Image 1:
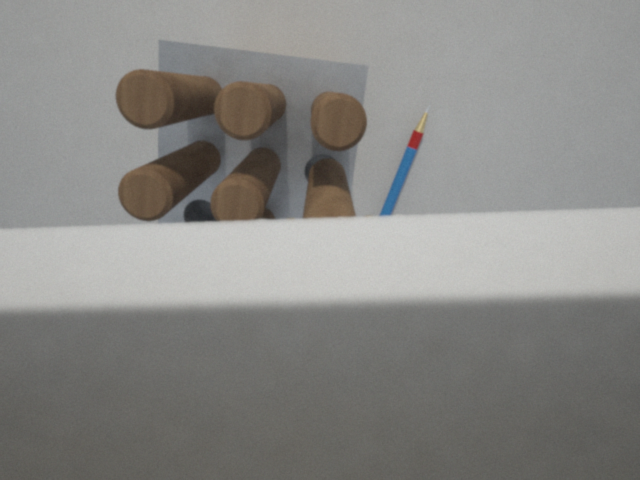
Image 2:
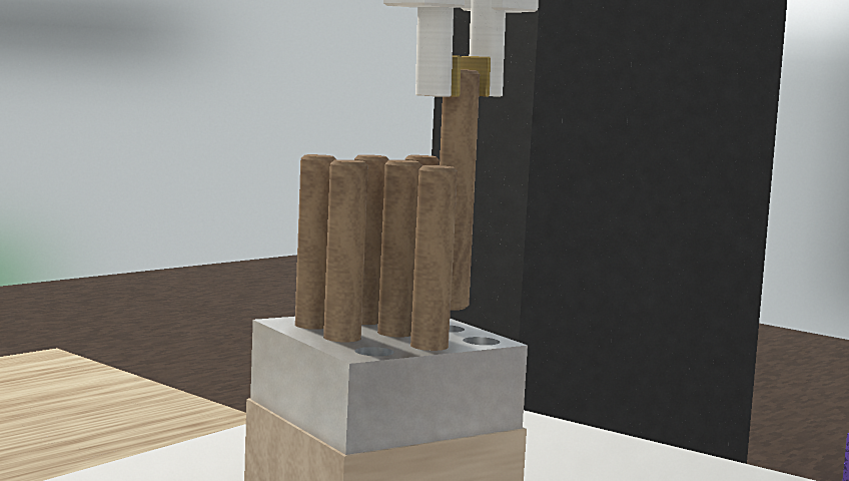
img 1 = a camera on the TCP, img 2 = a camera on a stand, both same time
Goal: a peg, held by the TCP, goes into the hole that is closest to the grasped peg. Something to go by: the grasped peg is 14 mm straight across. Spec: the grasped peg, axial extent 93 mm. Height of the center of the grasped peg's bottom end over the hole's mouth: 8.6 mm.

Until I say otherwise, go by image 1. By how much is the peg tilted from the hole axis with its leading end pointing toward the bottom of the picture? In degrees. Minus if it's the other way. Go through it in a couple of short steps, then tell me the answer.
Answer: Leading end at (327, 176)
50 mm back along its center line: (328, 211)
If it were straight, that would be at (332, 208)
The difference has a component of 2.6 px toward the bottom of the picture
At about 3.49 px/mm, that's 2.6 / 3.49 = 0.7 mm
Its rear end leans asin(0.7 / 50) = 1° that way, so its leading end points toward the top of the picture
Answer: -1

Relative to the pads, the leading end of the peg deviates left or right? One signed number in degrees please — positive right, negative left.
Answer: 0

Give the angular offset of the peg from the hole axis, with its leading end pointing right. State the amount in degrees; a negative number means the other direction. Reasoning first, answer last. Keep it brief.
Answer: Leading end at (327, 176)
50 mm back along its center line: (328, 211)
If it were straight, that would be at (332, 208)
The difference has a component of 4.0 px left
At about 3.6 px/mm, that's 4.0 / 3.6 = 1.1 mm
Its rear end leans asin(1.1 / 50) = 1° that way, so its leading end points right
Answer: 1
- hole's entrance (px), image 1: (322, 172)
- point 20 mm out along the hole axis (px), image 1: (323, 181)
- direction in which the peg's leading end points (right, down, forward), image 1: [0.01, -0.33, 0.94]
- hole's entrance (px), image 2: (446, 328)
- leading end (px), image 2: (451, 307)
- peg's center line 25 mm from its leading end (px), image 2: (454, 244)
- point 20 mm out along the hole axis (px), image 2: (449, 278)
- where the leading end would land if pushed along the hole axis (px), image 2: (450, 328)
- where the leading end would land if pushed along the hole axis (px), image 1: (326, 172)
